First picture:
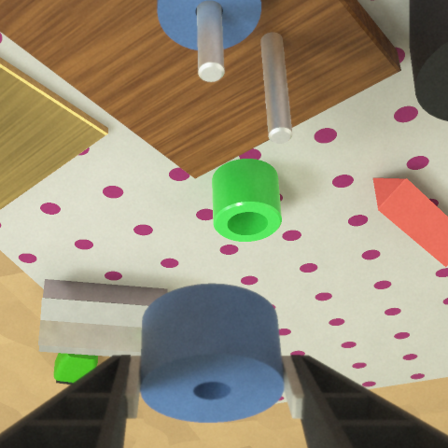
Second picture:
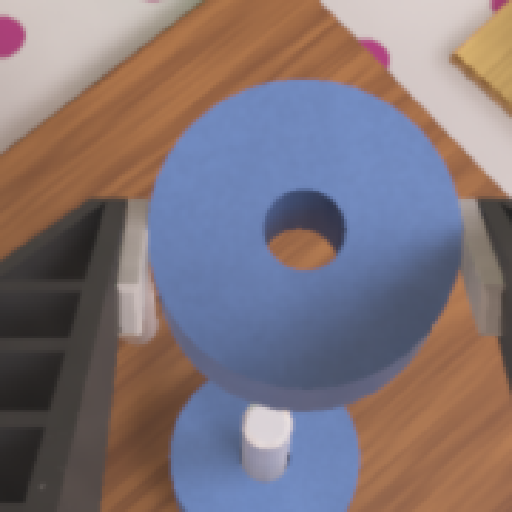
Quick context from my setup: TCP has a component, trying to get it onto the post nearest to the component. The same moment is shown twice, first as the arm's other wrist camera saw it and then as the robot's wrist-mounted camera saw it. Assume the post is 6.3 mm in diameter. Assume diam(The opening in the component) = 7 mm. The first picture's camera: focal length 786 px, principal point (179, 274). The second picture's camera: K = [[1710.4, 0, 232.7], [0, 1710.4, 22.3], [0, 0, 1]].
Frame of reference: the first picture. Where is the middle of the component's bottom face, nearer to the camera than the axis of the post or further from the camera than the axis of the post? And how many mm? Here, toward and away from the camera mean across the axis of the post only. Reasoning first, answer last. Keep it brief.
Leading end at (209, 322), post at (211, 74)
Gap along the axis ≈ 67.3 mm
Pushed straight on, it lands at (203, 75)
Its miss has a component of 0.5 px further from the camera
Scale that way ≈ 3.07 px/mm
Offset = 0.5 / 3.07 = 0.2 mm
Answer: further, 0.2 mm
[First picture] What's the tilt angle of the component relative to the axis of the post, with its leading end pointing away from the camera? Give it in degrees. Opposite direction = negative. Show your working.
Leading end at (209, 322)
10 mm back along its center line: (211, 366)
If it were straight, that would be at (210, 368)
The difference has a component of 1.9 px nearer to the camera
At about 2.24 px/mm, that's 1.9 / 2.24 = 0.8 mm
Its back end leans asin(0.8 / 10) = 5° that way, so its leading end points further from the camera
Answer: 5
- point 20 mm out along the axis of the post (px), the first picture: (213, 137)
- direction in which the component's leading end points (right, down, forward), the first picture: [-0.01, -0.80, 0.60]
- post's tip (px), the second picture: (267, 422)
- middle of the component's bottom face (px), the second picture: (299, 266)
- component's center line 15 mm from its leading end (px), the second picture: (304, 229)
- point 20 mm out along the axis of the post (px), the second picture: (269, 386)
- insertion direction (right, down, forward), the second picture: [0.00, 0.42, 0.91]
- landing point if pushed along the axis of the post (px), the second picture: (282, 420)
